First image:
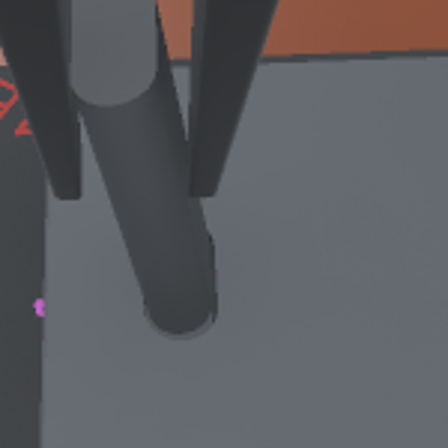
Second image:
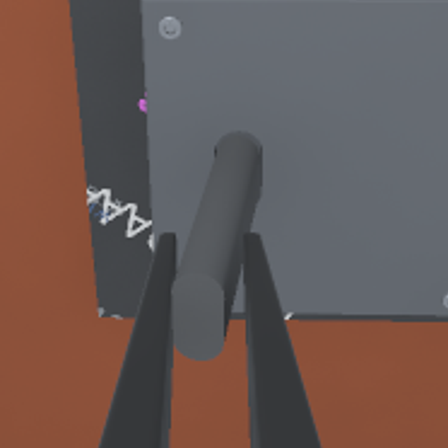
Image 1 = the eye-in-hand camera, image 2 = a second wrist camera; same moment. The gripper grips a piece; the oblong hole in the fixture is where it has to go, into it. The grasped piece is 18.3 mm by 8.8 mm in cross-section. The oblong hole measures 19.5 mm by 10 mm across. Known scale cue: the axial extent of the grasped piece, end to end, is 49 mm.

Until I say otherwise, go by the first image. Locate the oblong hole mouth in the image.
(179, 277)
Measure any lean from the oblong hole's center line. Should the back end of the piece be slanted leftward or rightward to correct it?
It should be slanted rightward.
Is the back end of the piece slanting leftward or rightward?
It slants leftward.
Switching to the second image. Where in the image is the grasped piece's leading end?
(238, 175)
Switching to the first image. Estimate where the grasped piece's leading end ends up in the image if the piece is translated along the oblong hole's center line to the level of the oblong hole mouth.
(179, 278)
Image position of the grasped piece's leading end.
(179, 275)
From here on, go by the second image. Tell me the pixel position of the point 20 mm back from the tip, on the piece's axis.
(223, 226)
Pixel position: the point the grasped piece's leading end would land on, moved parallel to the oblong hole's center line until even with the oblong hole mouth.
(238, 173)
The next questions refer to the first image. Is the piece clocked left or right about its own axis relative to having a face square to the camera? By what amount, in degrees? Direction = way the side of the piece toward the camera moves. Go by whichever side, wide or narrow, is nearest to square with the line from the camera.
11.5 deg left
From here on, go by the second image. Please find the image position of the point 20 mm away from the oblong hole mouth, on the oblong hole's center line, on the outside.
(238, 225)
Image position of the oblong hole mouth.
(238, 172)
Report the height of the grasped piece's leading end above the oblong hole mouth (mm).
0.8
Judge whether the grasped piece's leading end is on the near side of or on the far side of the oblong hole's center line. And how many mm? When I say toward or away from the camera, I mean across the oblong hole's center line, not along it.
0.1 mm to the far side
